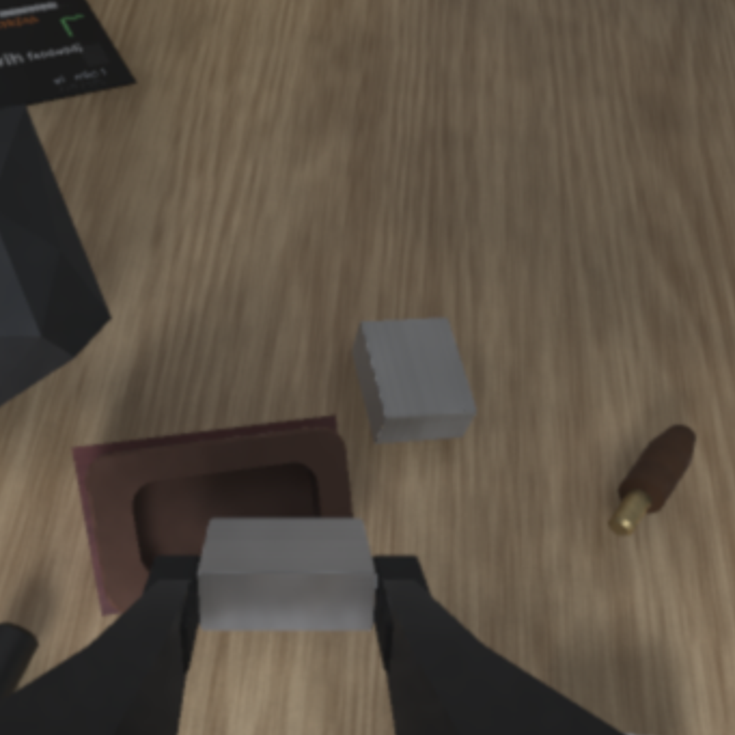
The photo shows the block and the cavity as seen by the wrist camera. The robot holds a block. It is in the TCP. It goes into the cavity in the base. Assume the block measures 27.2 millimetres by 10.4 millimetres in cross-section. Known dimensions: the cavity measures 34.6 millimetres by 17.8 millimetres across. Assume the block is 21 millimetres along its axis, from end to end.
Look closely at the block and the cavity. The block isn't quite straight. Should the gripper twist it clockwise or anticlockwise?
anticlockwise

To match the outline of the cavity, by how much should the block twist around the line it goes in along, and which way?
Anticlockwise, 5°.

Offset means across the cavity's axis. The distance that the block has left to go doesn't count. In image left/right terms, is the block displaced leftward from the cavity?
No

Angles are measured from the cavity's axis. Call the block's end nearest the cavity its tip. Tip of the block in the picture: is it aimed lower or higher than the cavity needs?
higher

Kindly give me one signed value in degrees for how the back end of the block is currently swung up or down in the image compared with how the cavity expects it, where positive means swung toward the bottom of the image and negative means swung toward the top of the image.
+17°

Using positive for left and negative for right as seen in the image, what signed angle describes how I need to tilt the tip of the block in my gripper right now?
12°

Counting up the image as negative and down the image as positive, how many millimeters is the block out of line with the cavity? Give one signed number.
+3.9 mm

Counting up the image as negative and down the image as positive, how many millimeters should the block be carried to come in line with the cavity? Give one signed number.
-3.9 mm
